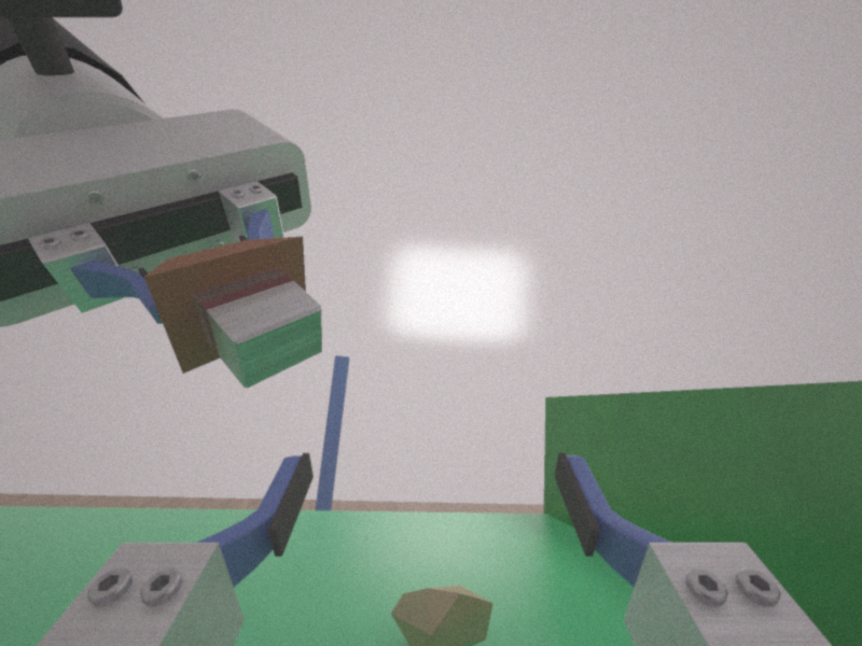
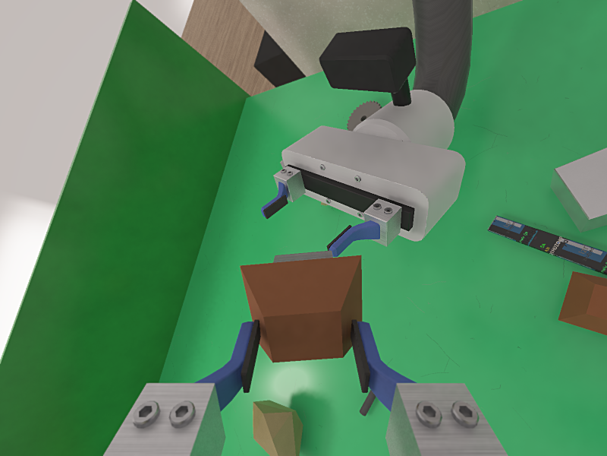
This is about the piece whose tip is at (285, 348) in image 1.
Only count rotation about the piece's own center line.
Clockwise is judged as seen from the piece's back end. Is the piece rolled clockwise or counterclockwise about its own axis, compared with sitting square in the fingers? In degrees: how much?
counterclockwise, 6°
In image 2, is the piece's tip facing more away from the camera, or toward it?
away
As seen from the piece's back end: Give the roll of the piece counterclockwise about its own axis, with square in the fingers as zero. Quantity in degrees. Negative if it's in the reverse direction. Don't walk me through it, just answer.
+6
